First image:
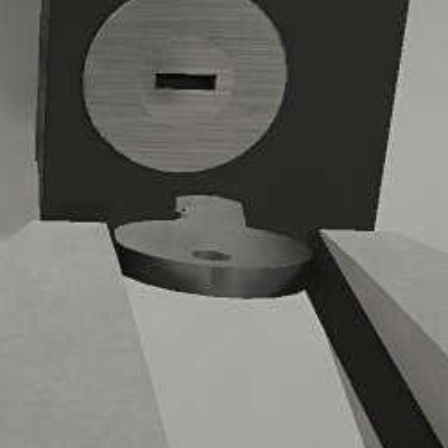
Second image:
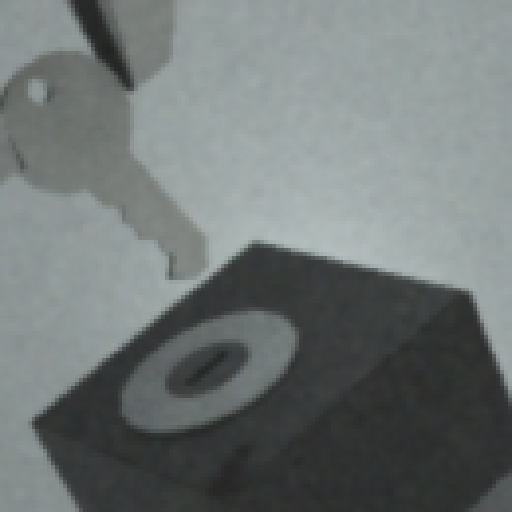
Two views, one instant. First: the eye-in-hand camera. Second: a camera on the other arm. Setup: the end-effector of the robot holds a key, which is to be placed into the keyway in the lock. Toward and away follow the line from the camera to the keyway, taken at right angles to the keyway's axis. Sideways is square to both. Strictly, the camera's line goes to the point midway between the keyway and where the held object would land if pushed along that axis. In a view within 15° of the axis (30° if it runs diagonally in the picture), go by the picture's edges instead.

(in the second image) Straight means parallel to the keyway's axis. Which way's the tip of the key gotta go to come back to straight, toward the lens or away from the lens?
Away

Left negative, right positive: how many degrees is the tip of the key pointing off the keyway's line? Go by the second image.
17°

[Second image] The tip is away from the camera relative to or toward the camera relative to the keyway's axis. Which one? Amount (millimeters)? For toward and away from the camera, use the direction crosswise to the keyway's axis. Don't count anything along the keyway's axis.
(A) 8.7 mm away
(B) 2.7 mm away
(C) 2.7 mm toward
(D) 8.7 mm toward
D

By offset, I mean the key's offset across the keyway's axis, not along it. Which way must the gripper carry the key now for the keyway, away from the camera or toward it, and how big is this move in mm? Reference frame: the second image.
Away from the camera, 8.7 mm.
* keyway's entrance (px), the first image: (185, 81)
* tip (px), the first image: (207, 202)
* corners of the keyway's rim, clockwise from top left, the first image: (155, 72), (216, 74), (215, 90), (154, 88)
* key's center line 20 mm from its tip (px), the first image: (208, 234)
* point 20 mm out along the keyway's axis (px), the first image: (209, 134)
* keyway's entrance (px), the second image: (207, 368)
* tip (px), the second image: (199, 273)
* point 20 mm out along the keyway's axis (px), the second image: (156, 262)
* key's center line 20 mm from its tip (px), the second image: (110, 174)
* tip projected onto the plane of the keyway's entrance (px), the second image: (248, 378)
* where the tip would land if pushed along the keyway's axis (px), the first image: (184, 143)

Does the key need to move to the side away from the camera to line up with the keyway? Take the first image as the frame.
No

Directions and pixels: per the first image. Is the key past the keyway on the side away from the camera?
Yes
